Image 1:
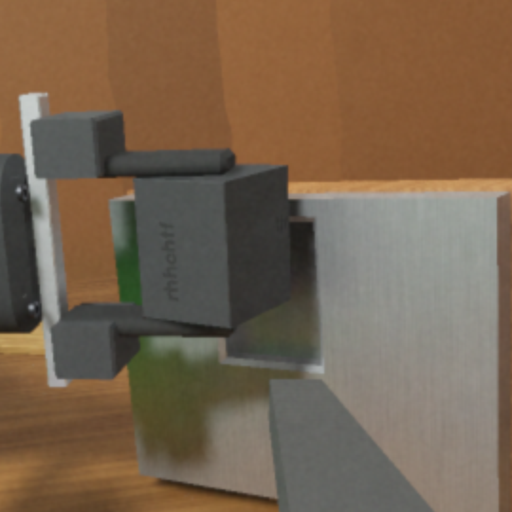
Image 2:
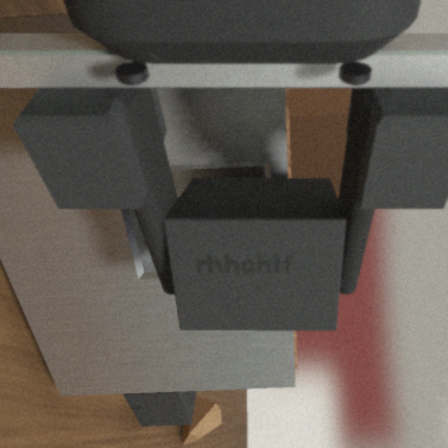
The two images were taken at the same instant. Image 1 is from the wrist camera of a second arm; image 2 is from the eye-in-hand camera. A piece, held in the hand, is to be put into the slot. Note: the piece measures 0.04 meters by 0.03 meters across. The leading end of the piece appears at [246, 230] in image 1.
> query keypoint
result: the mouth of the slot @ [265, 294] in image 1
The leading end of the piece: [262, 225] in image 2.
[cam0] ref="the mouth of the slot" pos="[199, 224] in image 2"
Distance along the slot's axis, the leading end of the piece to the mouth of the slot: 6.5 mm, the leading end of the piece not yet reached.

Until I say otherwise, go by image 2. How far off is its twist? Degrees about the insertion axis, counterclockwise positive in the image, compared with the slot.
-2.6
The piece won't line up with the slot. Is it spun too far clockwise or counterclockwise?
It's spun 2.6° too far clockwise.
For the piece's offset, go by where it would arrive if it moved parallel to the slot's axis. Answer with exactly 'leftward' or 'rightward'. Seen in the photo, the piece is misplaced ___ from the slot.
rightward
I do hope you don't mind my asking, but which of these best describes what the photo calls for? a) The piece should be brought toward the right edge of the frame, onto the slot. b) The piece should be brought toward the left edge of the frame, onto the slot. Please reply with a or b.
b
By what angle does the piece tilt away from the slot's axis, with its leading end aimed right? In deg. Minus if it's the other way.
0.6
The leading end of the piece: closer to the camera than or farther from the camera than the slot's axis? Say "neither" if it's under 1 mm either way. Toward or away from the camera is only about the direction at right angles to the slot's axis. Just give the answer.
closer
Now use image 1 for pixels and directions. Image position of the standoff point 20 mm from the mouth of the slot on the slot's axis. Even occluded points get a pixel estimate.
[231, 308]
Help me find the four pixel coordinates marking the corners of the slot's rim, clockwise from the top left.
[212, 221], [311, 222], [319, 367], [223, 358]
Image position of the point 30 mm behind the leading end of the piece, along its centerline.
[191, 249]
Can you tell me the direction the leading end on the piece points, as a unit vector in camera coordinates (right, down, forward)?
[0.54, -0.29, 0.79]
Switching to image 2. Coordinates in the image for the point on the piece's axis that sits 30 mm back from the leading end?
[257, 270]
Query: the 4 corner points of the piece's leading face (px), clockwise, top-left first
[193, 177], [329, 177], [324, 268], [203, 268]
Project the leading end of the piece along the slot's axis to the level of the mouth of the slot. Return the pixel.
[263, 218]
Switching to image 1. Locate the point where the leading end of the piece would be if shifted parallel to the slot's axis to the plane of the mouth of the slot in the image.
[257, 226]
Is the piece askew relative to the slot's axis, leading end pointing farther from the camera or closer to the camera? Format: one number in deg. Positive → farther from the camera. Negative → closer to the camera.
-0.5
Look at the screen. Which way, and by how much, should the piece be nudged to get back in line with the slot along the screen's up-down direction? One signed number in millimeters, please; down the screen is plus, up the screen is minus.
+20 mm
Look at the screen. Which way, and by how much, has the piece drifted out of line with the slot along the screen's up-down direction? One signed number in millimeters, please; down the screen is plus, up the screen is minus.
-20 mm
